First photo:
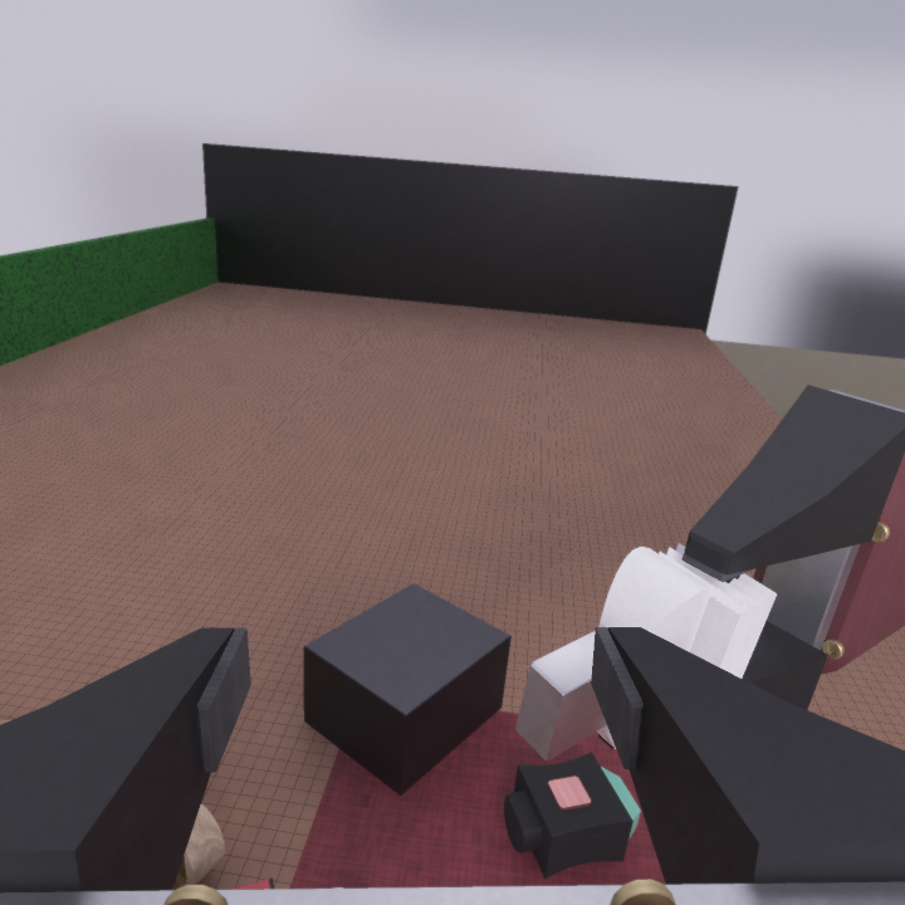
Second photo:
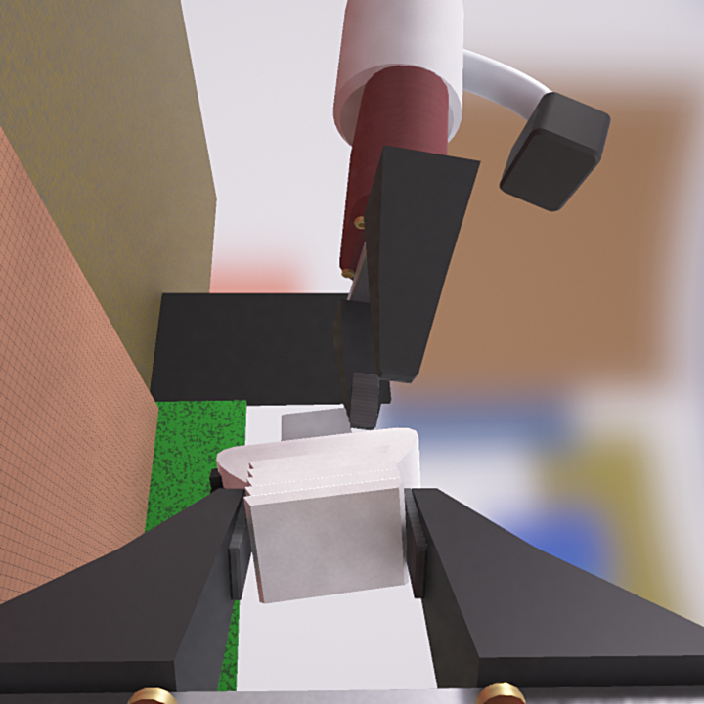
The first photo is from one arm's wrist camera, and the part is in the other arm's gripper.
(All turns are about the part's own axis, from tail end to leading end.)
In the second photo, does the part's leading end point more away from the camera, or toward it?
Away

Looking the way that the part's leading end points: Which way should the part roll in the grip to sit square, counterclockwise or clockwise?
Clockwise

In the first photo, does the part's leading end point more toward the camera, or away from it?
Toward
